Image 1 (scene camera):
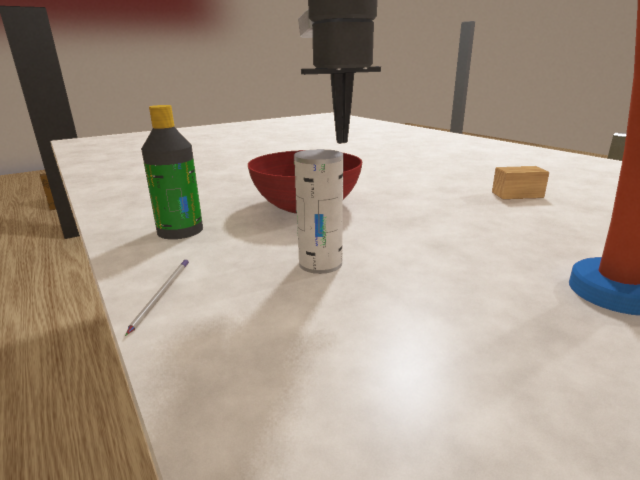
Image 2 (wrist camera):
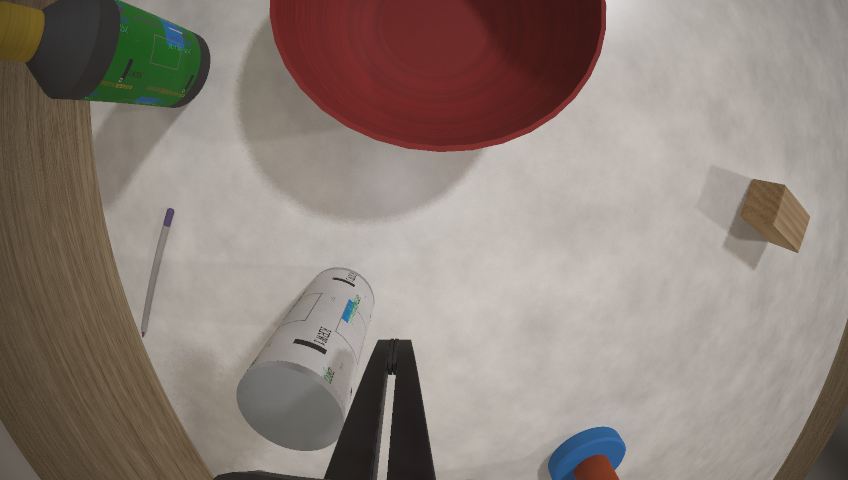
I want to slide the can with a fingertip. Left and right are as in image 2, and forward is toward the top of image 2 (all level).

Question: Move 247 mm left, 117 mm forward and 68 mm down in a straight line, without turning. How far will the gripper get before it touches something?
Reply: All the way
